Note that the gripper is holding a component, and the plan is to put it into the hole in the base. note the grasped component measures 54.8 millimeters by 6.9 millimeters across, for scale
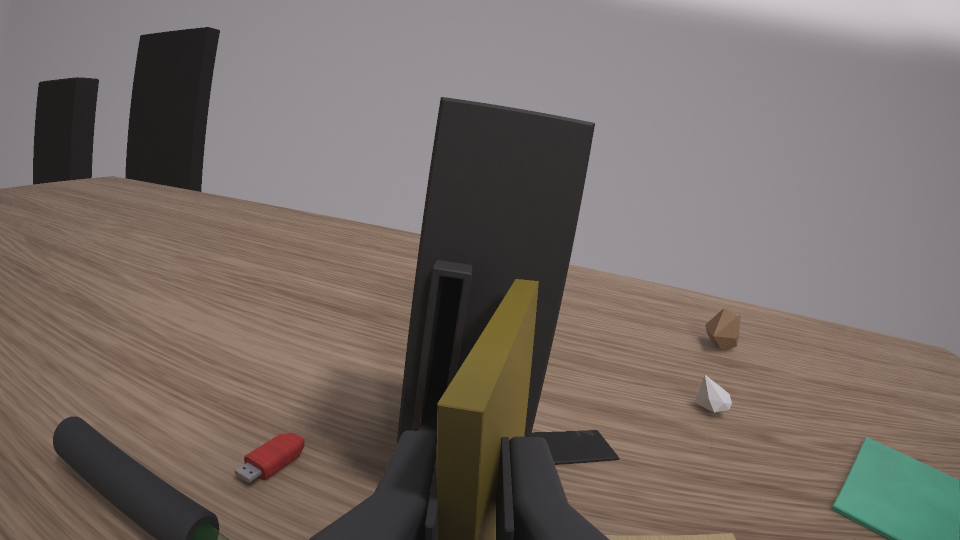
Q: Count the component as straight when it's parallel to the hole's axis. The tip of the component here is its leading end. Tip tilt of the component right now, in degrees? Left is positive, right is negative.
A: -12°
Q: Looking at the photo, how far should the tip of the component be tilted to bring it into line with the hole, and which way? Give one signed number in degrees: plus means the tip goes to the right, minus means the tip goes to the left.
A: -12°
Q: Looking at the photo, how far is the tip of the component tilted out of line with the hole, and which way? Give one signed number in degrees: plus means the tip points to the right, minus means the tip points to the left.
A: 12°
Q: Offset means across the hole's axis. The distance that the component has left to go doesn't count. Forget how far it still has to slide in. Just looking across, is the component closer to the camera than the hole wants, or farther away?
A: closer
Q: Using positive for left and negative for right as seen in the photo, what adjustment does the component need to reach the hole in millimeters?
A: +25.5 mm
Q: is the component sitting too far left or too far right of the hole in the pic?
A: too far right
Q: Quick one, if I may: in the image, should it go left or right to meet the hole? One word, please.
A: left
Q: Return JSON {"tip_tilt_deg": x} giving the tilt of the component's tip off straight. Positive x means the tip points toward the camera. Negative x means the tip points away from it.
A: {"tip_tilt_deg": -2}
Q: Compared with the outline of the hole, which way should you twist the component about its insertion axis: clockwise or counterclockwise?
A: Twist it clockwise.
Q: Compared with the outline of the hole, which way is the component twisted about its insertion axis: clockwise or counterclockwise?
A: It's twisted counterclockwise.
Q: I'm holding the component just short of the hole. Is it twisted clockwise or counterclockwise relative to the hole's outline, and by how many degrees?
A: Counterclockwise, 6 degrees.
